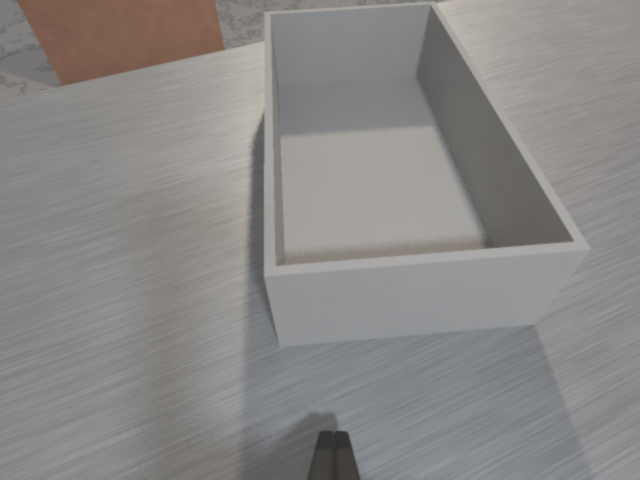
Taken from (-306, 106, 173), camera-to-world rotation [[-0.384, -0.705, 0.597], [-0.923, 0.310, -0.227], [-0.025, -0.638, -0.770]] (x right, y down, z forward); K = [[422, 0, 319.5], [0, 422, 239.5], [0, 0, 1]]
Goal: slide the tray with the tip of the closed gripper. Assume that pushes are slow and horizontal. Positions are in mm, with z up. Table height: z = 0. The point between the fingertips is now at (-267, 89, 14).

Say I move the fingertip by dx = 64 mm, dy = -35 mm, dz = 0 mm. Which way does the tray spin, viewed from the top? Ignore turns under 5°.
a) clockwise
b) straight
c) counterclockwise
b
